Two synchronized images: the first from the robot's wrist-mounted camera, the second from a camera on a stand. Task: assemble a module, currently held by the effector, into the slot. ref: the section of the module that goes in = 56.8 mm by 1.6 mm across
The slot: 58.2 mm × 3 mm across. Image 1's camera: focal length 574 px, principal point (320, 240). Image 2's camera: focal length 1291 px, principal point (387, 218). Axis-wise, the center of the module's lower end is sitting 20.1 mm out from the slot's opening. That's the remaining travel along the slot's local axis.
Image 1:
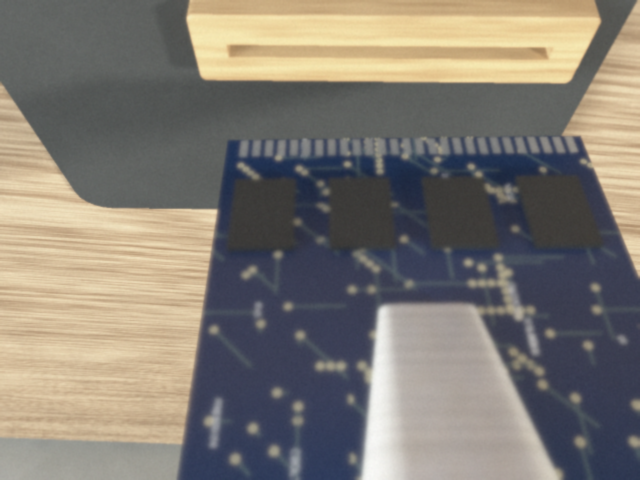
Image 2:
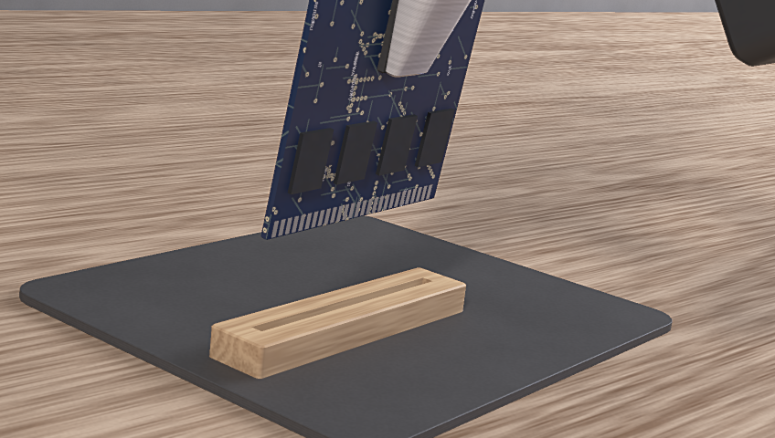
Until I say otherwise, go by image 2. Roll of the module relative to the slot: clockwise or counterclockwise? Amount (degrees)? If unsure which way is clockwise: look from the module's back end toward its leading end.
Counterclockwise, 1°
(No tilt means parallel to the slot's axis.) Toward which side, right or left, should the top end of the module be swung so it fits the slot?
left
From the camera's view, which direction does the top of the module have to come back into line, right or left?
Left
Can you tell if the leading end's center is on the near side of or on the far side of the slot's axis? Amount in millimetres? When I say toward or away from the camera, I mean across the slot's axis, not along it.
Near side, 1 mm
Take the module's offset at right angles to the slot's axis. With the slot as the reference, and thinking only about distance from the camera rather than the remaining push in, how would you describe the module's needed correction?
Further from the camera
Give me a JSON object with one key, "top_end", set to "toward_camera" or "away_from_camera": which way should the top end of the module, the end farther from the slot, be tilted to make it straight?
{"top_end": "away_from_camera"}
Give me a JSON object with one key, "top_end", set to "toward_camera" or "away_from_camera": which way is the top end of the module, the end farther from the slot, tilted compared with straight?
{"top_end": "toward_camera"}
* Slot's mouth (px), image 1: (388, 52)
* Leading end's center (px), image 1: (402, 140)
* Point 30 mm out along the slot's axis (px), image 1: (397, 191)
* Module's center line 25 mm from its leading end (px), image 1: (418, 265)
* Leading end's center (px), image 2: (353, 216)
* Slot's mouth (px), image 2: (348, 302)
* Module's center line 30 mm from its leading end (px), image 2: (384, 86)
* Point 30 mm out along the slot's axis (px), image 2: (362, 172)
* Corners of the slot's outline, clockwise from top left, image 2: (251, 327), (423, 277), (433, 281), (261, 331)
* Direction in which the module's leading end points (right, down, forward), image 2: [-0.22, 0.90, 0.37]
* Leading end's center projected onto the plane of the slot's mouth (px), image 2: (344, 303)
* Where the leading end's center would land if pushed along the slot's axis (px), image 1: (396, 52)
